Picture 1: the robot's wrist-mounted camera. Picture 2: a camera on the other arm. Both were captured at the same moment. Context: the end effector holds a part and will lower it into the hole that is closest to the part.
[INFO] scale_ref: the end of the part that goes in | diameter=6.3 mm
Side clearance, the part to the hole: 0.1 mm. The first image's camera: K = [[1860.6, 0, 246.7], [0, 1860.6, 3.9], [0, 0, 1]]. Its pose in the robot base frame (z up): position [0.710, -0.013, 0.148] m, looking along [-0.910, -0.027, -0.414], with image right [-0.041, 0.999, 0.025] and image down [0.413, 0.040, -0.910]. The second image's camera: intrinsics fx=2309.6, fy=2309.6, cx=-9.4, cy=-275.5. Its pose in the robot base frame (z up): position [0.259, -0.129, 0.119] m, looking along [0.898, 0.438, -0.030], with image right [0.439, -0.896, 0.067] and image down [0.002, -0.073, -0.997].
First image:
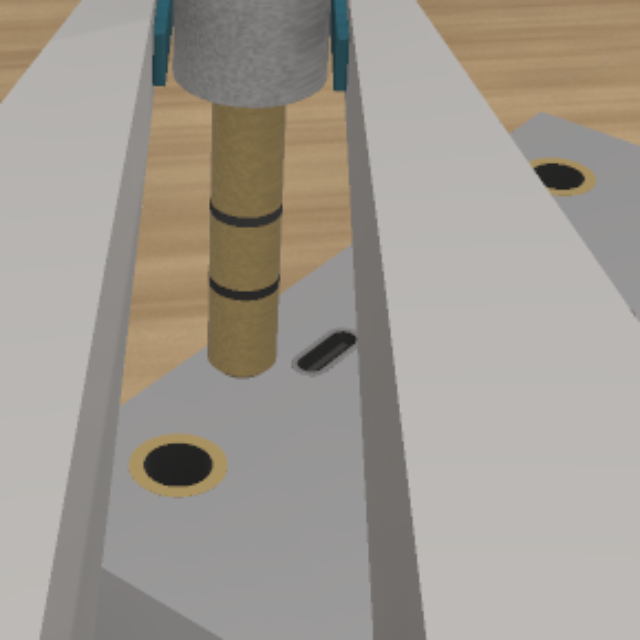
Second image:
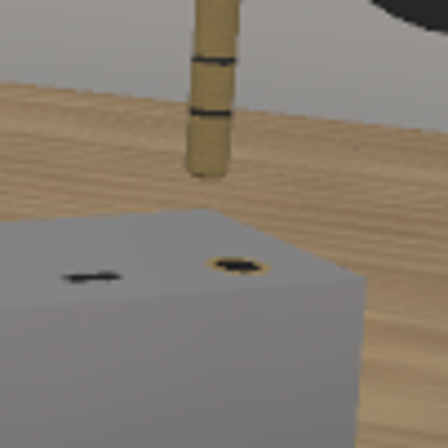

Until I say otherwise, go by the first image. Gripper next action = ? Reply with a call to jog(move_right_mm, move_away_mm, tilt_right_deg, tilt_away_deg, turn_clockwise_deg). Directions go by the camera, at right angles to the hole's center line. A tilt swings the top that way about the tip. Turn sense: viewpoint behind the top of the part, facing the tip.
jog(-5.7, 0.4, 0, 0, 0)
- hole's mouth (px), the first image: (178, 464)
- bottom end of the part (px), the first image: (241, 364)
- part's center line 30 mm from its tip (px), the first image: (250, 71)
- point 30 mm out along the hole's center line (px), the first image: (181, 189)
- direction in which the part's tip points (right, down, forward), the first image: [-0.03, 0.91, 0.41]
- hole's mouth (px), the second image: (237, 265)
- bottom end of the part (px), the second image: (206, 176)
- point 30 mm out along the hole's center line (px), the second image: (252, 55)
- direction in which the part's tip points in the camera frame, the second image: [-0.07, 1.00, 0.03]
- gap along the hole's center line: 11.9 mm
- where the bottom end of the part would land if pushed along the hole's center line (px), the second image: (200, 258)
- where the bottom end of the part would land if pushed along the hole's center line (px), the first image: (238, 468)
